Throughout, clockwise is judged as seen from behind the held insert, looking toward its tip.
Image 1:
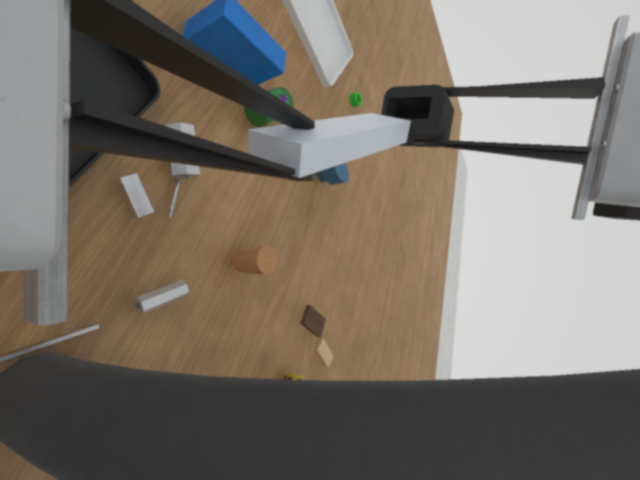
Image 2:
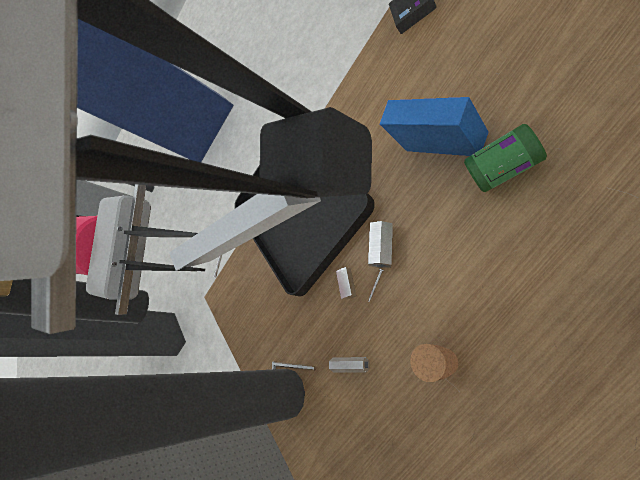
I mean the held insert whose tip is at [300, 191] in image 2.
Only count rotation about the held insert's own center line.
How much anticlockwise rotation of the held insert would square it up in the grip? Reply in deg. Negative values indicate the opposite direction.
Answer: 19
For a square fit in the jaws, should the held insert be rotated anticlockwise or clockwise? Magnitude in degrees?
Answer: Anticlockwise, 19°
